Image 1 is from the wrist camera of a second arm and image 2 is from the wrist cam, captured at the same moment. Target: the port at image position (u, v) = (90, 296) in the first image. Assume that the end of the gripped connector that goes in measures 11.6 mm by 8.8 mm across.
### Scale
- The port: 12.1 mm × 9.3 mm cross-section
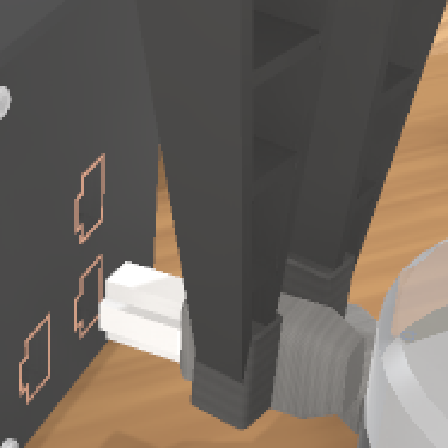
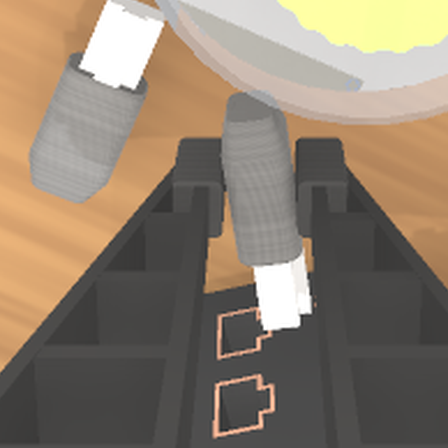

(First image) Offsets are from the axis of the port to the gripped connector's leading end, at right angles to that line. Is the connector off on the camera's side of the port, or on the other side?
the camera's side
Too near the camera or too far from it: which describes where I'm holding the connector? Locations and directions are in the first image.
Too near the camera.
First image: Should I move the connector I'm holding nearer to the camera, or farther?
I should move it farther.
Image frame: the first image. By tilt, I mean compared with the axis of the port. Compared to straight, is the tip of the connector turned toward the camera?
No
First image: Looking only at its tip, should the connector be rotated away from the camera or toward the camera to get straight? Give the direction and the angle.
Toward the camera, 6°
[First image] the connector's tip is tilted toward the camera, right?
no
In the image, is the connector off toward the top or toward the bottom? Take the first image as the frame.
Top
